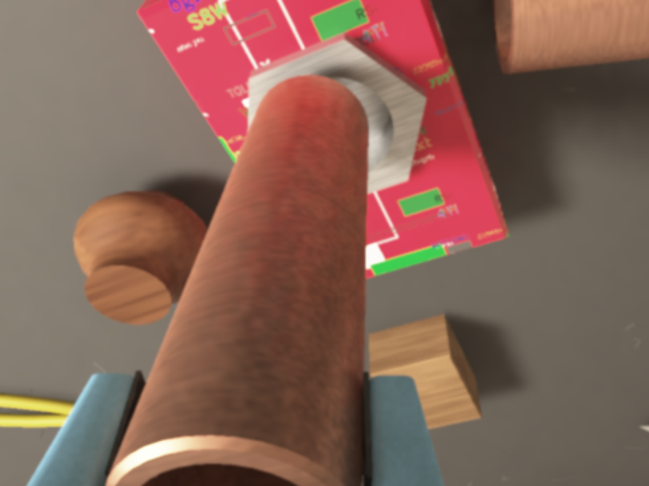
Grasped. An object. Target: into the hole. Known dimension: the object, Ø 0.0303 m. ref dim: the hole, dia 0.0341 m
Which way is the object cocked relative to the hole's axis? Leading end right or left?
Right
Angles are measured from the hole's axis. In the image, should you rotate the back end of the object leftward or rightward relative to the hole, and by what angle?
Rightward, 2°
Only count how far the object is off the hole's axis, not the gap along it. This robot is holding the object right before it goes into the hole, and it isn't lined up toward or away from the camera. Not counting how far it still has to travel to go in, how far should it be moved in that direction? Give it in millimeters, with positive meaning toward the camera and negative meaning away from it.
-5.9 mm
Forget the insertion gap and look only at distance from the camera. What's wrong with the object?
Too close to the camera.
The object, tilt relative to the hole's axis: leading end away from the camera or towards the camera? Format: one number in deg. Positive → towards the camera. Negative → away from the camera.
-6
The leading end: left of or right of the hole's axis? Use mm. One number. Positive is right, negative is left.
-5.9
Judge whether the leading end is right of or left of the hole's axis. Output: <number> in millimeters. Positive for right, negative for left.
-5.9
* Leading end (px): (311, 130)
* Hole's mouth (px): (333, 132)
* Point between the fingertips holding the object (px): (256, 395)
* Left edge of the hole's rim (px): (272, 127)
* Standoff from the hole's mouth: 9.2 mm
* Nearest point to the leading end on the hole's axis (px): (332, 150)
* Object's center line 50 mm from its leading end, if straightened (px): (297, 261)
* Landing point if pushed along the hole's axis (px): (313, 112)
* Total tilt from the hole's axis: 6°
